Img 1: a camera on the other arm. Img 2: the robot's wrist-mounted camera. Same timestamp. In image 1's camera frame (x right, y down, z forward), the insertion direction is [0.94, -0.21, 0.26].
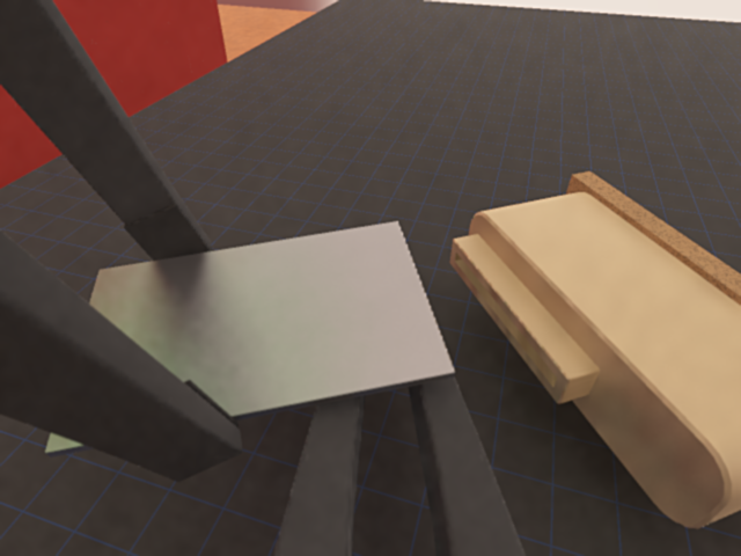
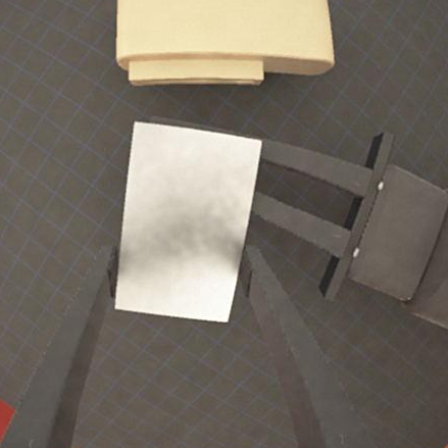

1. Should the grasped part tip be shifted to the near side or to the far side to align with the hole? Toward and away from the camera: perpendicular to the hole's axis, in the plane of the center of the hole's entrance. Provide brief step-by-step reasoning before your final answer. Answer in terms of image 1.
Image 1: tip at (422, 288), hole at (498, 310)
Image 2: tip at (199, 130), hole at (196, 80)
Let g be the gap along the axis, d the offset away from image 1's camera, and s the offset downward in image 1
s ≈ -11.9 mm
In image 1 it looks 18.1 mm out along the axis: 0.88 g + 0.48 d + 0.02 s = 18.1
In image 2 it looks 0.8 mm across the axis (right is positive): -0.69 d + 0.73 s = 0.8
Solving: g = 28.3 mm, d = -13.7 mm
Final answer: Far side
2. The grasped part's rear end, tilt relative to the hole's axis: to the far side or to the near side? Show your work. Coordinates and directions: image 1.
If it were straight, the grasped part would be seen about 69° from end-on
It's seen about 78° from end-on
Its rear end leans 78 - 69 = 9° to the far side, so its tip points to the near side
Final answer: Far side
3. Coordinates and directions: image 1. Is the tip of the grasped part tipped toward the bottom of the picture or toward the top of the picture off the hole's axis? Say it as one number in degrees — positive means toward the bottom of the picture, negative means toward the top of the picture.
+4
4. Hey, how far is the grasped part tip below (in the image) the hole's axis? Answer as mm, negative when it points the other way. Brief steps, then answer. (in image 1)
Tip at (422, 288), hole at (498, 310)
Gap along the axis ≈ 28.3 mm
Pushed straight in, it lands at (510, 267)
Its miss has a component of 39.2 px toward the top of the picture
Scale that way ≈ 3.28 px/mm
Offset = 39.2 / 3.28 = 12.0 mm
Final answer: -12.0
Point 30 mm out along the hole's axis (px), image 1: (411, 333)
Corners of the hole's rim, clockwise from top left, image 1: (456, 252), (557, 378), (553, 387), (454, 261)
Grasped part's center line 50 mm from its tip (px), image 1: (241, 320)
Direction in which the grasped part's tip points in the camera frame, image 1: [0.98, -0.17, 0.10]
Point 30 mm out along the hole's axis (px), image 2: (197, 138)
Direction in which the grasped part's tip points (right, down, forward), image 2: [0.13, -0.95, -0.27]
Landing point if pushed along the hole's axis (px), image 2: (197, 70)
